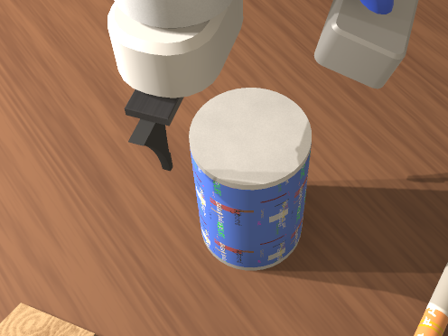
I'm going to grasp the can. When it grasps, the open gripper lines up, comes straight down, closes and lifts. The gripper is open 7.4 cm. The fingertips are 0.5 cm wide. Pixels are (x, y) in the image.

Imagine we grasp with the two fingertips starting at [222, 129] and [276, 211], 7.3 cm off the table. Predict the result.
A finger hits the can on the way in.
